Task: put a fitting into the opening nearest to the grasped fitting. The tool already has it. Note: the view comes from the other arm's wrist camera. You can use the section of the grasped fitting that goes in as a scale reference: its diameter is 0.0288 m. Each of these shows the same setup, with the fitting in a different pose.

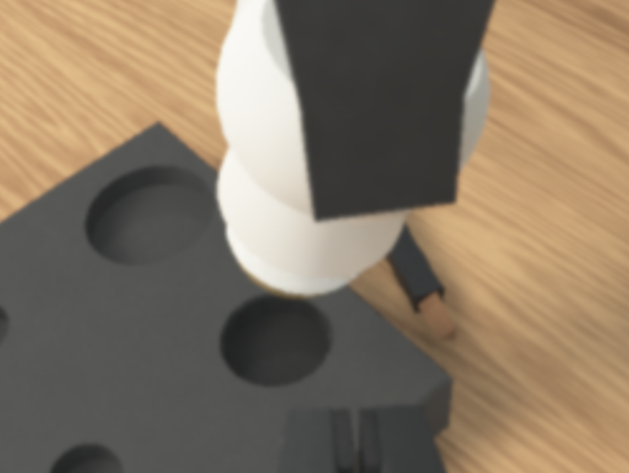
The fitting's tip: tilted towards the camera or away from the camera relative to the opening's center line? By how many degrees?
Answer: away, 13°
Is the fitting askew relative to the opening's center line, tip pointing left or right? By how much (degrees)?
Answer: left, 14°
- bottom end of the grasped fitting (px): [293, 246]
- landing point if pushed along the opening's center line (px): [307, 333]

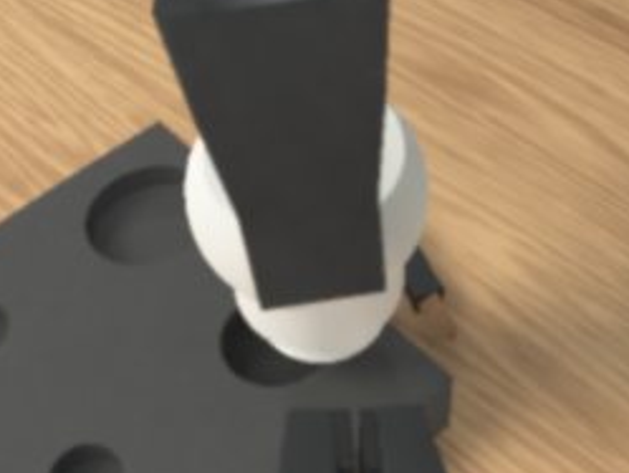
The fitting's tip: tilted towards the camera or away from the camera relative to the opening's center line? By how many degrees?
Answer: away, 10°
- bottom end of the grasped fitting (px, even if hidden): [323, 314]
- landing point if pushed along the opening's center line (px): [326, 330]

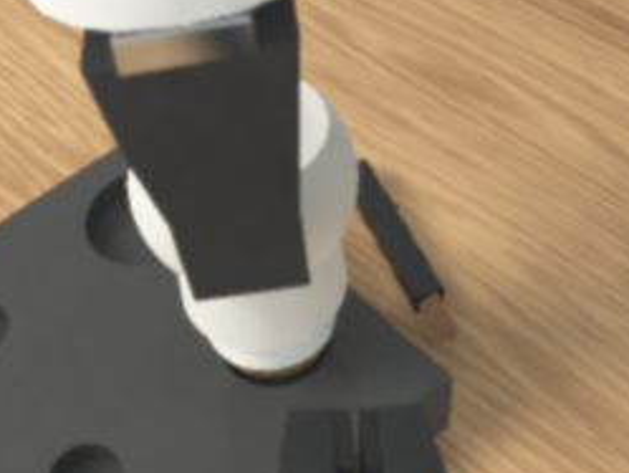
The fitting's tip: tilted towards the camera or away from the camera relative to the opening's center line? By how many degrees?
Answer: 0°
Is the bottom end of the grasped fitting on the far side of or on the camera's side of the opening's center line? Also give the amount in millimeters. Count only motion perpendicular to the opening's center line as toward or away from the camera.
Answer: 0.0 mm
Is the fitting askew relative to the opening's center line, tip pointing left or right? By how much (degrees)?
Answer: 0°
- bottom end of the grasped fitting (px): [275, 333]
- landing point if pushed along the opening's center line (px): [275, 337]

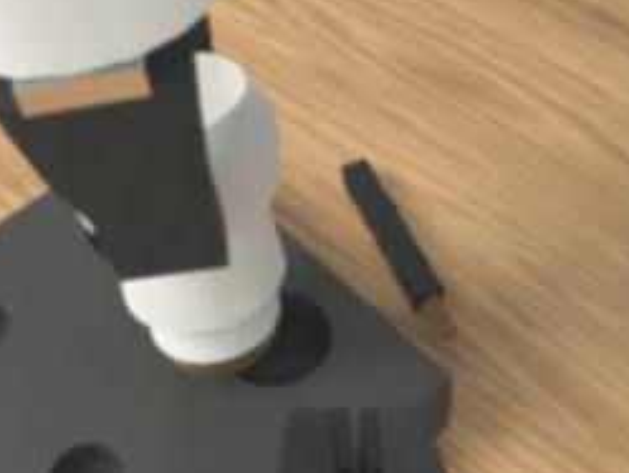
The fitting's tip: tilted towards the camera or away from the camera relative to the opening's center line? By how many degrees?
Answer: towards, 10°
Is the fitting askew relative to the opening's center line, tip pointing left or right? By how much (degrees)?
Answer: 0°
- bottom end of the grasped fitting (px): [221, 337]
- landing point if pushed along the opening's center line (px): [224, 346]

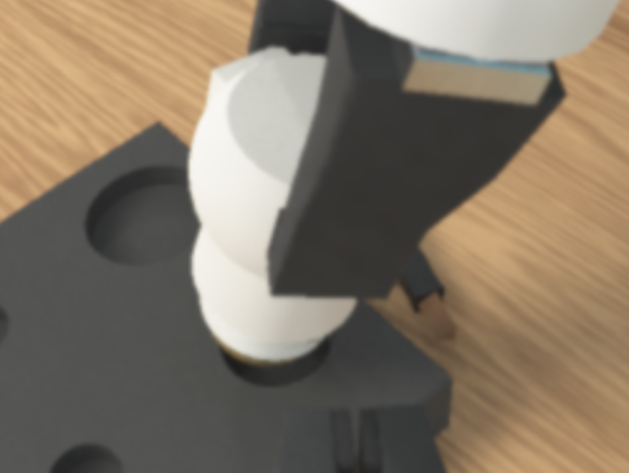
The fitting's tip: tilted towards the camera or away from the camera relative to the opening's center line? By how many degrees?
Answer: away, 6°
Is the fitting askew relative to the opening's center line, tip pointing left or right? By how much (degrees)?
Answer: left, 16°
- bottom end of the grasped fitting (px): [262, 319]
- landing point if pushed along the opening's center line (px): [266, 338]

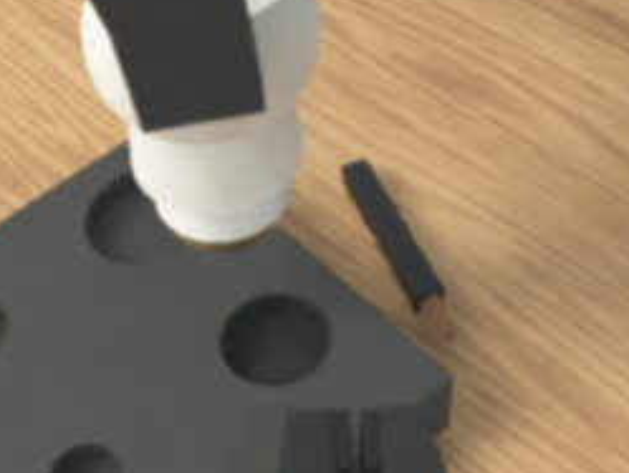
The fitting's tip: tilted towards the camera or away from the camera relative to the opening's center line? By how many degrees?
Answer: away, 3°
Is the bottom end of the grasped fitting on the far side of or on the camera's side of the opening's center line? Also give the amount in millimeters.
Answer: far side, 20.3 mm
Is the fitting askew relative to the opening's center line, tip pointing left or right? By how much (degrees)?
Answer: left, 3°
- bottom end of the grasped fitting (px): [226, 211]
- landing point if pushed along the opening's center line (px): [243, 284]

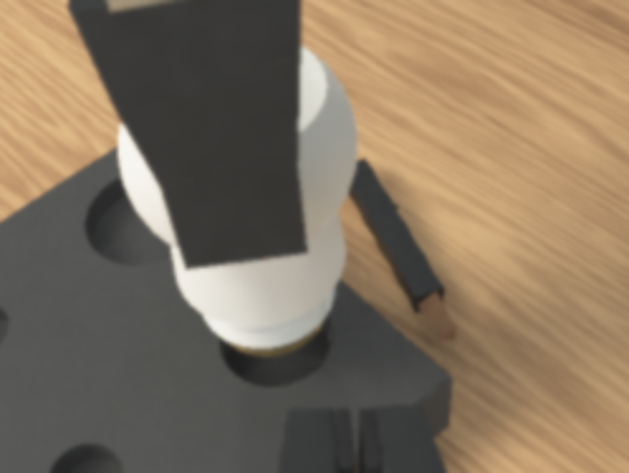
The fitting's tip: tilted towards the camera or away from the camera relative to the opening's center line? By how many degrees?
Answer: 0°
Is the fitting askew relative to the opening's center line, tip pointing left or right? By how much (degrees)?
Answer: 0°
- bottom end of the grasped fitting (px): [271, 311]
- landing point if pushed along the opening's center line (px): [276, 337]

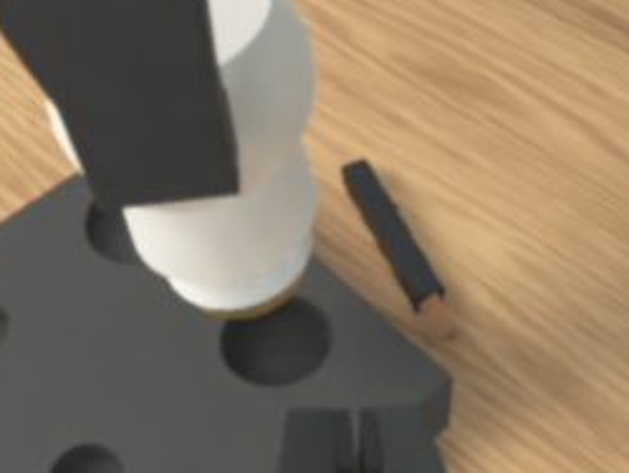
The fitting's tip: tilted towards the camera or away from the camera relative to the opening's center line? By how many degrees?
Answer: away, 1°
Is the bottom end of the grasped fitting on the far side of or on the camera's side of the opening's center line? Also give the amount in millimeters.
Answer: camera's side, 5.2 mm
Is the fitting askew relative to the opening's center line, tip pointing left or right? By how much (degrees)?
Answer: right, 4°
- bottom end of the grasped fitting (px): [245, 269]
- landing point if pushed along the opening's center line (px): [265, 356]
